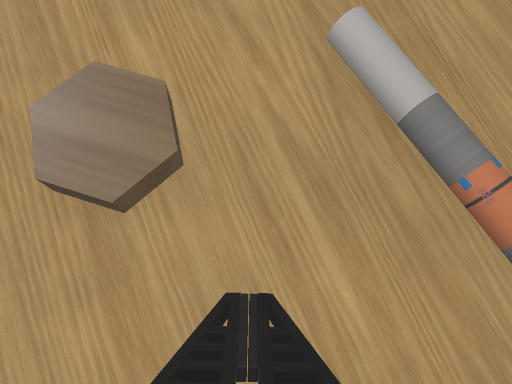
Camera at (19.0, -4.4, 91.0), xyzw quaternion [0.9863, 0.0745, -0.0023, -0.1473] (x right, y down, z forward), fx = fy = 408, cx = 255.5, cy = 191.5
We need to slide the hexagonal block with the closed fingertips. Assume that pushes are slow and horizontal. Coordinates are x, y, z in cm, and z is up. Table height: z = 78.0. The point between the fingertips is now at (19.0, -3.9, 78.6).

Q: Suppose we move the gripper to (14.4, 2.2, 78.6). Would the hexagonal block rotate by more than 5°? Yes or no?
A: Yes
